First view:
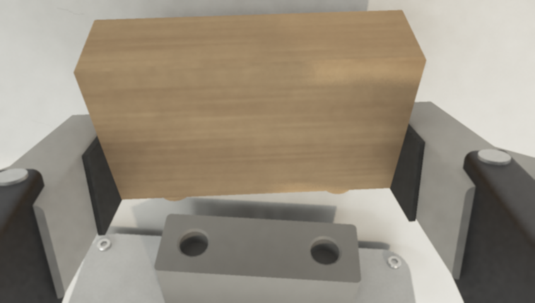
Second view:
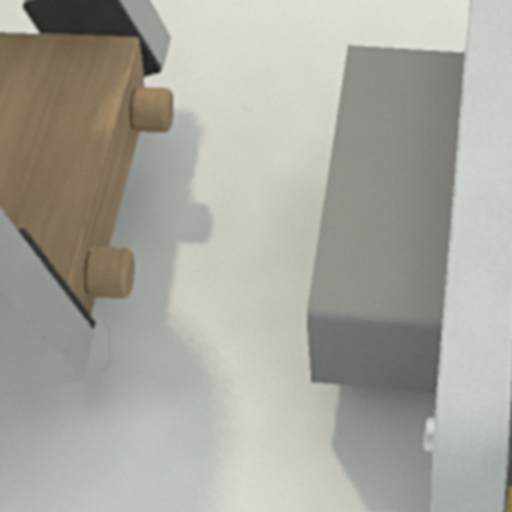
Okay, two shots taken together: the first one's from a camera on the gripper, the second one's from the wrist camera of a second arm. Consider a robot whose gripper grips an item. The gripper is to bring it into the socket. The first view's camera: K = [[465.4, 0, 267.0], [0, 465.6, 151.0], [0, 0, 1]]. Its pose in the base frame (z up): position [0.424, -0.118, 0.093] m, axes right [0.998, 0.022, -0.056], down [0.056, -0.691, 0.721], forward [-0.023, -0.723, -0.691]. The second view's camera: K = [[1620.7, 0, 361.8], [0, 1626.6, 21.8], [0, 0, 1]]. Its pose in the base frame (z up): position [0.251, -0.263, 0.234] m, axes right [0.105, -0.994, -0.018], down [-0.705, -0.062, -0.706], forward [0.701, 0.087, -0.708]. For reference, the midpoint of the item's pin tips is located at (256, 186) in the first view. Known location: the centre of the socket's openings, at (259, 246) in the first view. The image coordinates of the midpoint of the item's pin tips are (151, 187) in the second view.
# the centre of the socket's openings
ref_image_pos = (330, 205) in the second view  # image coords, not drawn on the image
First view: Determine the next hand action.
Turn the item 5.9° clockwise, as seen from its back end. Shift the item 0.9 mm right and 2.2 mm away from the camera. Then push it straight in.
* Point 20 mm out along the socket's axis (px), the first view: (259, 204)
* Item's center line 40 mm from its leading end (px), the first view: (250, 44)
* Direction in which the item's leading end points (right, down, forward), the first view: [0.01, 0.69, 0.72]
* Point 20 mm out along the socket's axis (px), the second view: (213, 196)
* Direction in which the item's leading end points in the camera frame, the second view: [1.00, 0.04, -0.06]
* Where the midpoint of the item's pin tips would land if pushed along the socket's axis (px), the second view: (329, 200)
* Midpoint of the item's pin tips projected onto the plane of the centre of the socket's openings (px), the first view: (256, 252)

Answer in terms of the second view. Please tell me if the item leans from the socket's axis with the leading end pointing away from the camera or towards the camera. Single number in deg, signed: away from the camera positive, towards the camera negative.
1.1
